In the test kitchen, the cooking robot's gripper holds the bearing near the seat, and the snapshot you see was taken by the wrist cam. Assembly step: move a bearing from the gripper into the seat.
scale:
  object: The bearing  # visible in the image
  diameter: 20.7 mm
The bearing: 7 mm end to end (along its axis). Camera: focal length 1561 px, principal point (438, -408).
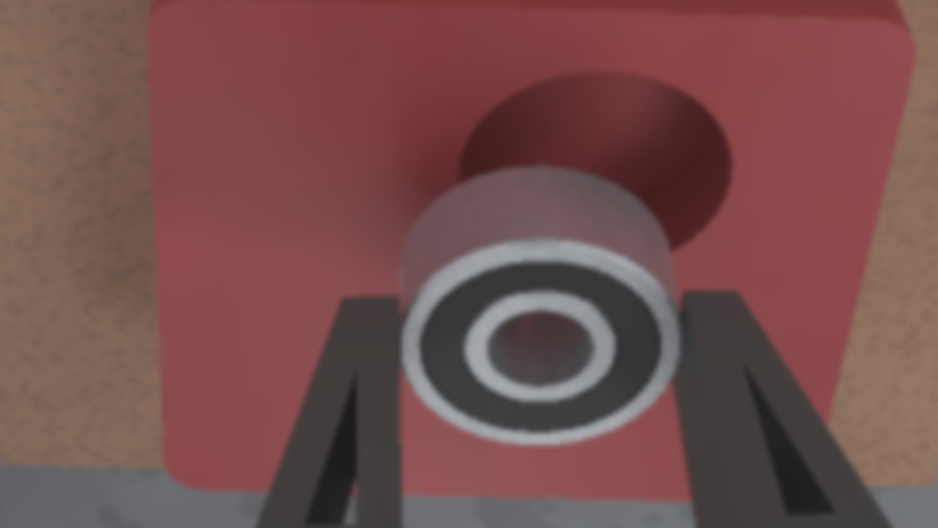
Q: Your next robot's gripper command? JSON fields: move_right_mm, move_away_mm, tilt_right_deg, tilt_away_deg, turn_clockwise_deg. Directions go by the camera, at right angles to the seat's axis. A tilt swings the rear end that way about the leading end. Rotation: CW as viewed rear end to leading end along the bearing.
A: {"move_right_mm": 5.3, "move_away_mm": -4.7, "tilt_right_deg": 1, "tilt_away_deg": 2, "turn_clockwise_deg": 0}
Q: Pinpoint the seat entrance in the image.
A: (594, 175)
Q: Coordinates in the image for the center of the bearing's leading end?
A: (535, 269)
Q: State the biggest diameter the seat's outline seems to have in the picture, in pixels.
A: 275 px
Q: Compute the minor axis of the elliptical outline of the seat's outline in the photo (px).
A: 200 px
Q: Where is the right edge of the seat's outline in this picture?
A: (732, 163)
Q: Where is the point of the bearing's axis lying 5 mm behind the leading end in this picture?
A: (538, 324)
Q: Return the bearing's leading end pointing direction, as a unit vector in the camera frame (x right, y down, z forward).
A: [0.00, -0.41, 0.91]
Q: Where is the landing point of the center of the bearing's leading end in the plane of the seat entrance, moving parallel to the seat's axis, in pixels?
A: (531, 224)
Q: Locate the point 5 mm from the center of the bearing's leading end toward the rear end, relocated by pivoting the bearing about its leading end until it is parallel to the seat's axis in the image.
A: (539, 325)
